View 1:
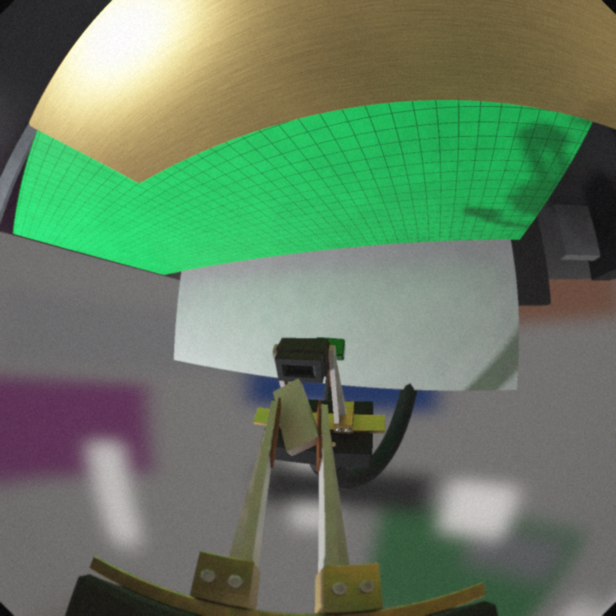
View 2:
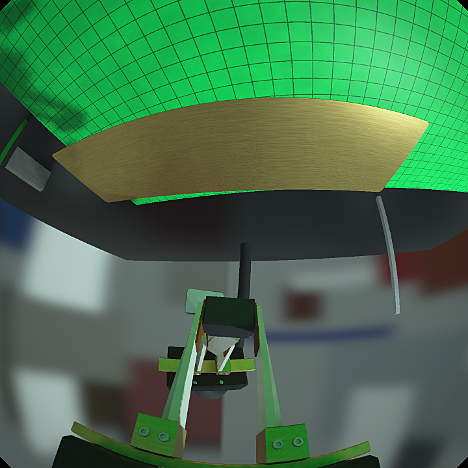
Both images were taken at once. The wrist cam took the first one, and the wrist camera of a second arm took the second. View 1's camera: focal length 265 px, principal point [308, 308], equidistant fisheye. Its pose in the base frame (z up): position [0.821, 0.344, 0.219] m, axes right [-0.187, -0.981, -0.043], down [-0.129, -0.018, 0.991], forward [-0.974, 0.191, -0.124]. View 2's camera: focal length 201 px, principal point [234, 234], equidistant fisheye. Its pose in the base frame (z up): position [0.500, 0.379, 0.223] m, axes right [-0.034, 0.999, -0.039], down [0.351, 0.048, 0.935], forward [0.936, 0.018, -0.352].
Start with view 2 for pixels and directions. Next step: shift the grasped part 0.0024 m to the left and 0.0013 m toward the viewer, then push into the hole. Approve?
Not yet. Swing the grasped part's rear end 24.1° to the right and 4.8° away from the viewer, pivoting on its tip. Twist it 22.0° clockwise, as seen from its rear end. Then make that move, and guide it straight in.

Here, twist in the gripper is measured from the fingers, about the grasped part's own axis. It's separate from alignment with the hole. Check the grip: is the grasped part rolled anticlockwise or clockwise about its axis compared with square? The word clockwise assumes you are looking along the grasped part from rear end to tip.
Anticlockwise
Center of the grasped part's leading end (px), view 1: [287, 387]
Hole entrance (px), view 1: [298, 371]
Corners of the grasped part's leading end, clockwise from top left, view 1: [273, 391], [298, 378], [302, 383], [277, 396]
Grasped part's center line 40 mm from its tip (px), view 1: [303, 441]
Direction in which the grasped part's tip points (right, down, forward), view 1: [-0.24, -0.41, 0.88]
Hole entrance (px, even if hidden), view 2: [228, 326]
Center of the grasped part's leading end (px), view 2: [230, 334]
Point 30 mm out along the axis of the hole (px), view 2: [227, 339]
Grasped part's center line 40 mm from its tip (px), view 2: [212, 348]
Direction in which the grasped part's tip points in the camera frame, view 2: [0.46, -0.72, -0.52]
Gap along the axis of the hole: 0.0186 m
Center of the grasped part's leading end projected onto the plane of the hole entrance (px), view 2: [231, 325]
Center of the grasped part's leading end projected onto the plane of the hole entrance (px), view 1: [294, 369]

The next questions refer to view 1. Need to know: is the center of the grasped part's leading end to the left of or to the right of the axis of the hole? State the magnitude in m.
Left, 0.0027 m
